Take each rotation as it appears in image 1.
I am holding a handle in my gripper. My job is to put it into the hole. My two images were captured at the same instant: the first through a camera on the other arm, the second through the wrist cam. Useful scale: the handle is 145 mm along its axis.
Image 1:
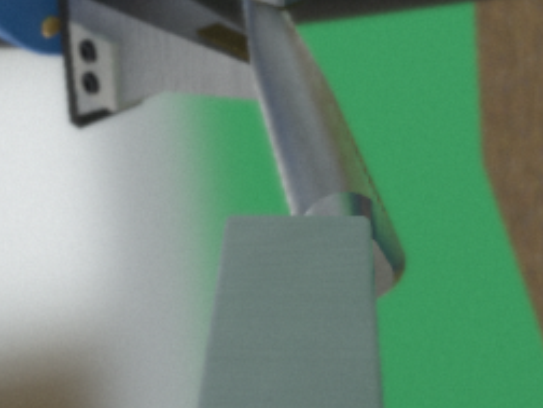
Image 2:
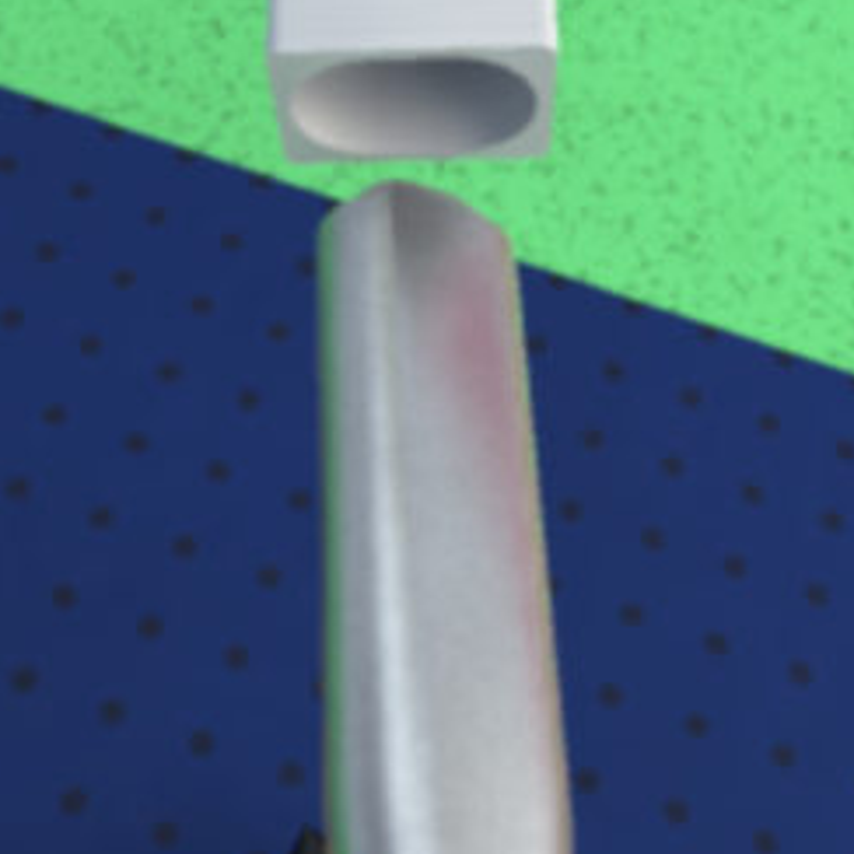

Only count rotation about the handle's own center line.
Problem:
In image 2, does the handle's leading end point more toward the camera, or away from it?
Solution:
away

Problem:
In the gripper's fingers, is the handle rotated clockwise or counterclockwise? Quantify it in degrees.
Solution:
28 degrees counterclockwise
